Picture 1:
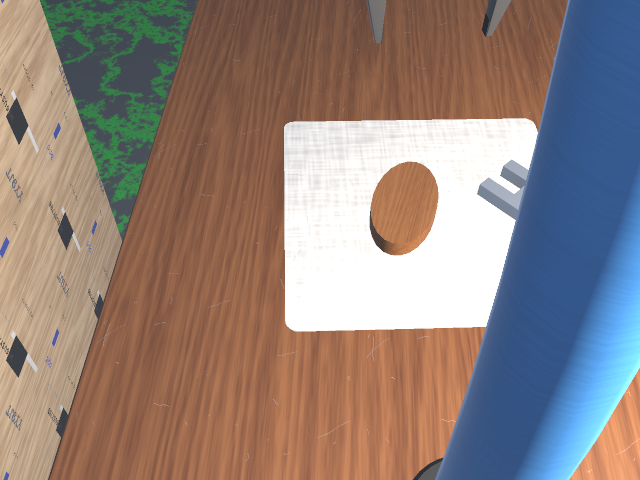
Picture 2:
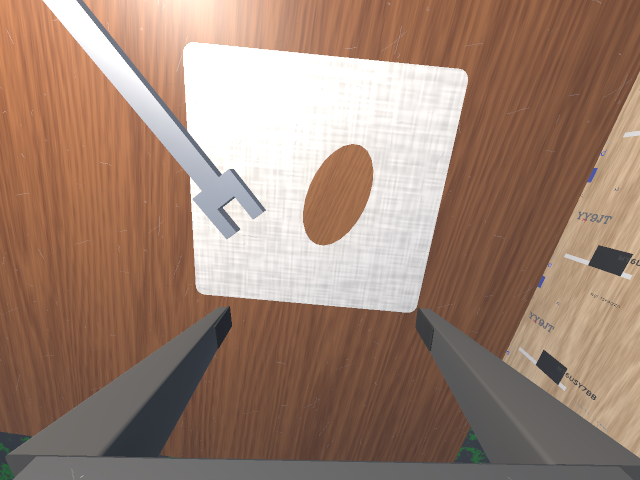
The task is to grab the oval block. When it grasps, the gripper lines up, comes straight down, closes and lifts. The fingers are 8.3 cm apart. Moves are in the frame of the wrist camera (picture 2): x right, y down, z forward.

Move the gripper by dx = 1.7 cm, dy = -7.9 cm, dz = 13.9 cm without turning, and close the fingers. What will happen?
It's held firmly, and lifts cleanly.

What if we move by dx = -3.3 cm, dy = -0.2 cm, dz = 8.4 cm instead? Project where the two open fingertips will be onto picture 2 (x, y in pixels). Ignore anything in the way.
(229, 279) and (332, 280)

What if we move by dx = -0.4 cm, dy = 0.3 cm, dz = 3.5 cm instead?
(246, 302) and (385, 303)
